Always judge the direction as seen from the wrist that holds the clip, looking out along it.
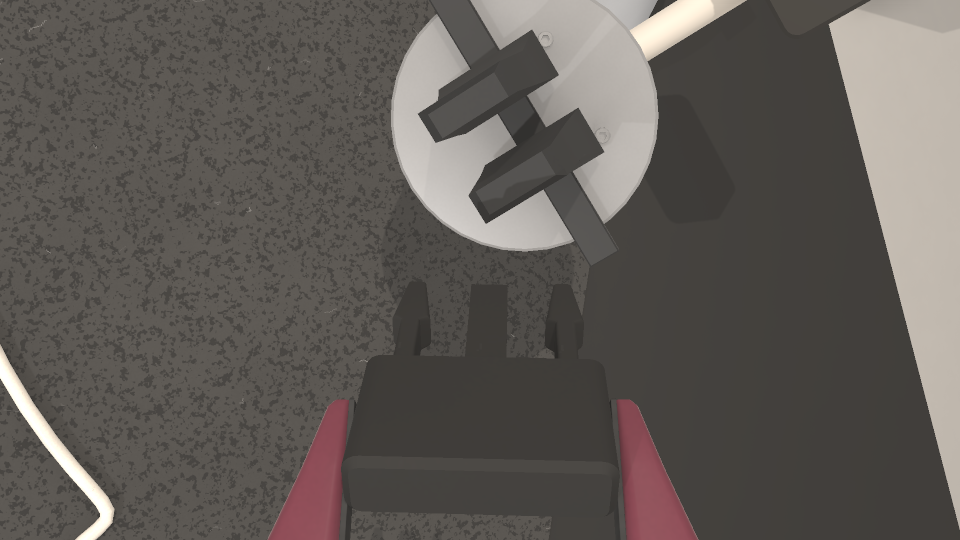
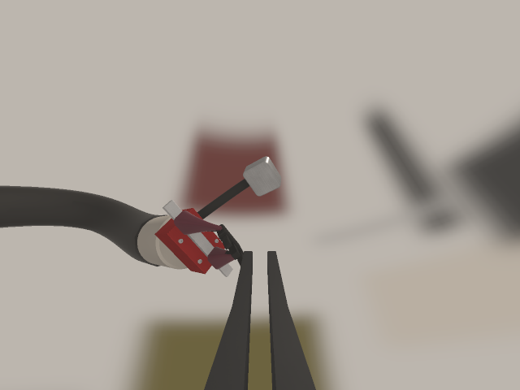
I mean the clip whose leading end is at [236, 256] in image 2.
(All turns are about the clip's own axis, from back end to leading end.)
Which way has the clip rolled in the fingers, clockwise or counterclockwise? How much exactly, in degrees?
0°
